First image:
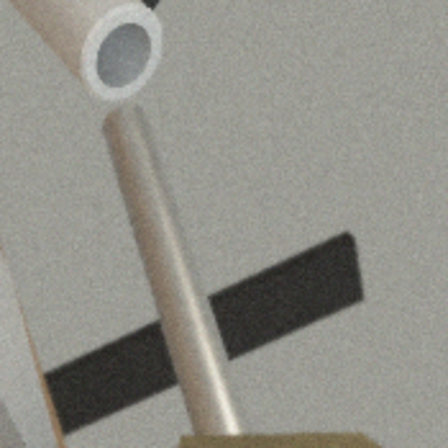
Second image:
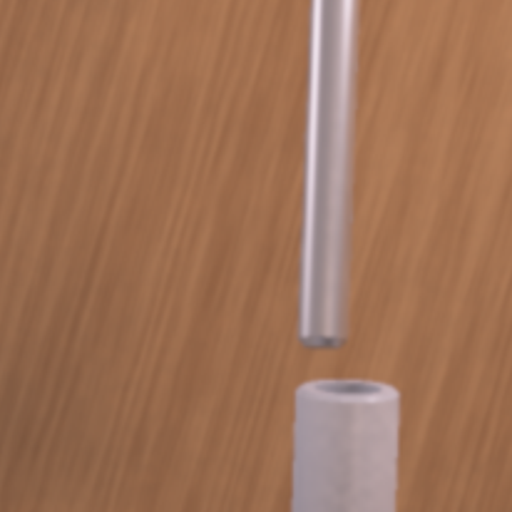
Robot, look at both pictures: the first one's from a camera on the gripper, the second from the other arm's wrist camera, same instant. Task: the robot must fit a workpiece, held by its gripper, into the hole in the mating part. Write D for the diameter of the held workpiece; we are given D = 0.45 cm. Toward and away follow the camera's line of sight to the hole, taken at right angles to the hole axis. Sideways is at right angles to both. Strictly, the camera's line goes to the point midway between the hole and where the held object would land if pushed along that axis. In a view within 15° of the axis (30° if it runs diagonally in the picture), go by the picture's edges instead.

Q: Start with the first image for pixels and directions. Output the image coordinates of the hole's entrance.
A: (123, 56)

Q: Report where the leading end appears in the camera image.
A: (123, 119)

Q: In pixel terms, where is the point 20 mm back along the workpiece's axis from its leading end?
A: (172, 275)

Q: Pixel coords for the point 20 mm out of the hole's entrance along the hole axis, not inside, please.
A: (224, 160)

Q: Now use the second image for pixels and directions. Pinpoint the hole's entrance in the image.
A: (348, 388)

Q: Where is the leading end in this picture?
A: (322, 347)

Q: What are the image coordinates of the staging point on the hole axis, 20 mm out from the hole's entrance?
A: (356, 152)

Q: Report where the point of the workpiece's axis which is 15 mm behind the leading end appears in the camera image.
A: (328, 180)

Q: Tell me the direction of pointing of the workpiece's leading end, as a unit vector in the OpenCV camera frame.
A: [-0.03, 0.98, -0.19]

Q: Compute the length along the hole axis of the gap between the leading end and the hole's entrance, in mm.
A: 3

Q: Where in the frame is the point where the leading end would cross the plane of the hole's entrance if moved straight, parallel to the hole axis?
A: (321, 379)

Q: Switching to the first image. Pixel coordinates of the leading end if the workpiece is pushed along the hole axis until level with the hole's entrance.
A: (111, 106)

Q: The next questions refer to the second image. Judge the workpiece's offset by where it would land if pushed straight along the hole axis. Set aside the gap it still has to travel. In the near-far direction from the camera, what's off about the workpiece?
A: It's too far from the camera.

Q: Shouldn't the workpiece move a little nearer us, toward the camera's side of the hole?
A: Yes

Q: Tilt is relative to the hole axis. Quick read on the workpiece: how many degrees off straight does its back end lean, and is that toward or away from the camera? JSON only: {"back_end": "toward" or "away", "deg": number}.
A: {"back_end": "away", "deg": 16.1}

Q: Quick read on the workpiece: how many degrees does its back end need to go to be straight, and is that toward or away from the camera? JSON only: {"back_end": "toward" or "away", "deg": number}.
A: {"back_end": "toward", "deg": 16.1}

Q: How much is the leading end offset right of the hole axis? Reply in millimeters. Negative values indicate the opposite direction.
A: -2

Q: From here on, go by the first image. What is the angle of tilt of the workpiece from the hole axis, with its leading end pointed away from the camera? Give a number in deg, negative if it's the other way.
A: -1.3
